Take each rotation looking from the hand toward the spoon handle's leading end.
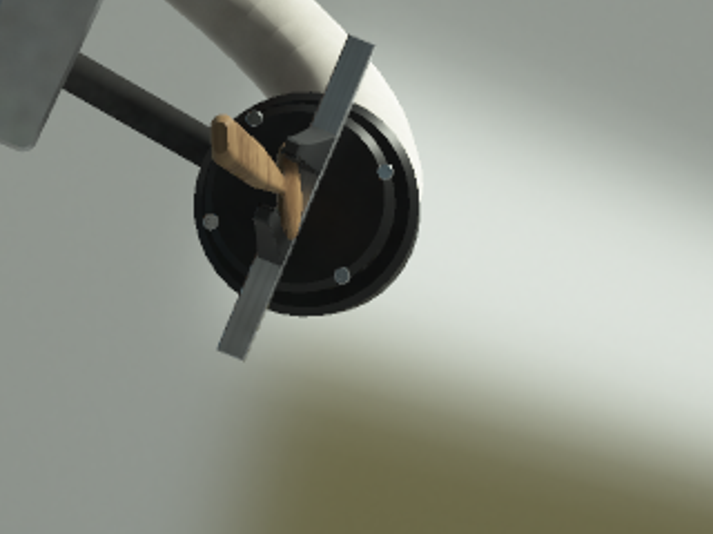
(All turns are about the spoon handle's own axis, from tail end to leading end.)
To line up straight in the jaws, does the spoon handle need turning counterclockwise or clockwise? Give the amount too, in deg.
counterclockwise, 25.6°
